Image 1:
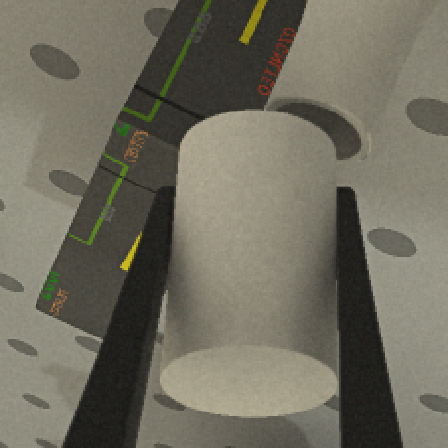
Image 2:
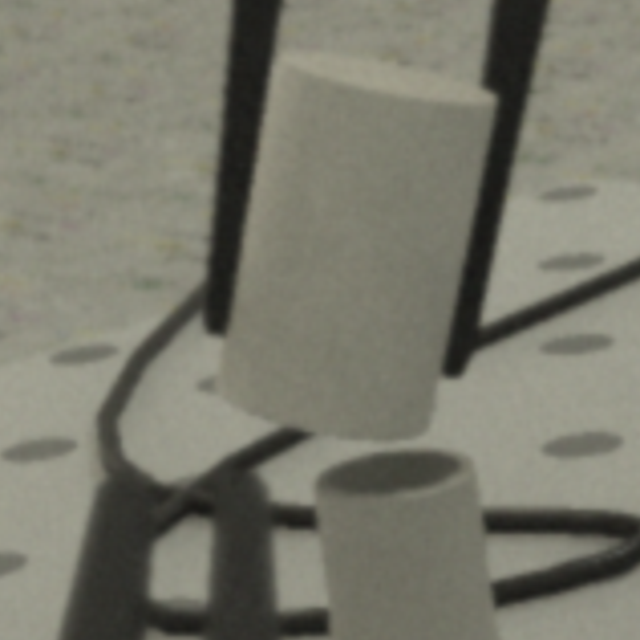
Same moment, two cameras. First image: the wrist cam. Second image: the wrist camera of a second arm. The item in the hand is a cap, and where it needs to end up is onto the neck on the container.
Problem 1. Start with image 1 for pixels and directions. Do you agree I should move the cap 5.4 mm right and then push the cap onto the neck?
No. Tilt the cap's back end 18° left and 5° away from the camera, pivoting on its leading end. Then make that move, and push it straight on.
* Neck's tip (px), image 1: (316, 131)
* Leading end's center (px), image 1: (257, 153)
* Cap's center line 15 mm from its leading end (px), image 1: (253, 269)
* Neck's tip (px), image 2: (394, 472)
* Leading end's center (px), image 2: (321, 408)
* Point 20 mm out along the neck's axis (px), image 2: (364, 236)
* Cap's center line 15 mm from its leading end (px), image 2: (357, 232)
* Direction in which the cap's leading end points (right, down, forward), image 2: [-0.19, 0.97, 0.16]
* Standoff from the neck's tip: 5.8 mm
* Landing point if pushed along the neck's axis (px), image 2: (330, 476)
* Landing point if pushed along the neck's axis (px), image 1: (274, 113)
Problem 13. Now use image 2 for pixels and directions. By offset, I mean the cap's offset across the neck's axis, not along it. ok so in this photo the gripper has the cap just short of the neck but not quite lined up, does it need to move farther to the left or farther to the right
farther to the right
